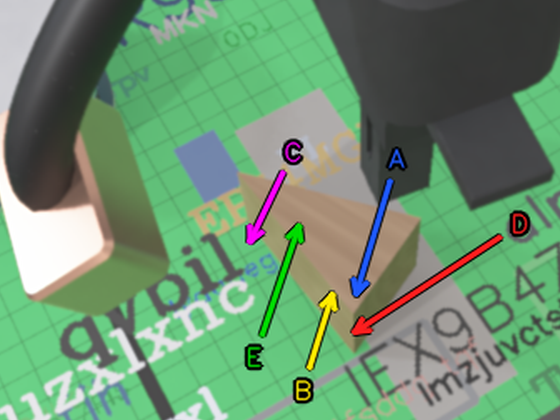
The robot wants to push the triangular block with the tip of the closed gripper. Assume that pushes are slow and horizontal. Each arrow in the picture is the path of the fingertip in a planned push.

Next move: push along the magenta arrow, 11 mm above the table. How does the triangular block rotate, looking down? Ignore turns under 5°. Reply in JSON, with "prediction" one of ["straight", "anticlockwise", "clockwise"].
{"prediction": "anticlockwise"}
